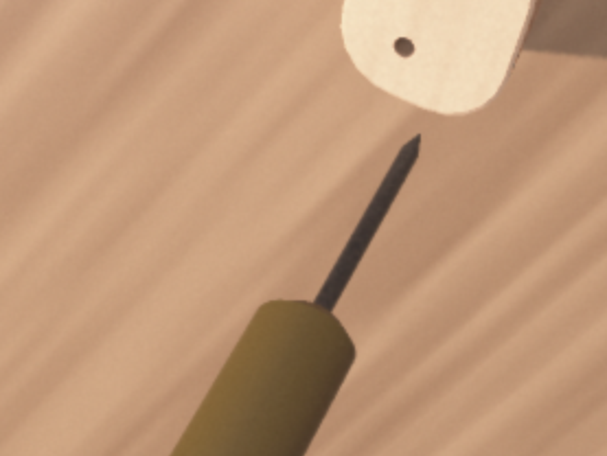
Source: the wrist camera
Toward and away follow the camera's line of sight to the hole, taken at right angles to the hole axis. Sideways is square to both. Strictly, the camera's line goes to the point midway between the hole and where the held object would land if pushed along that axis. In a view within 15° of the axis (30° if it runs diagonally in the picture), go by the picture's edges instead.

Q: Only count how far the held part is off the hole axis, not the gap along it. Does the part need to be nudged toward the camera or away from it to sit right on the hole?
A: Toward it
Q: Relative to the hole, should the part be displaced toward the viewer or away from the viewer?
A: Toward the viewer
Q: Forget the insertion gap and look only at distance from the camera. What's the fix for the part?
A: Move it toward the camera.
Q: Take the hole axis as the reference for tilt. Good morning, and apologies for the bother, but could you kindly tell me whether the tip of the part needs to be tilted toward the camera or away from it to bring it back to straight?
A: Away
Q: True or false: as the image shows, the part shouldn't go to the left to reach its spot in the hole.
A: False
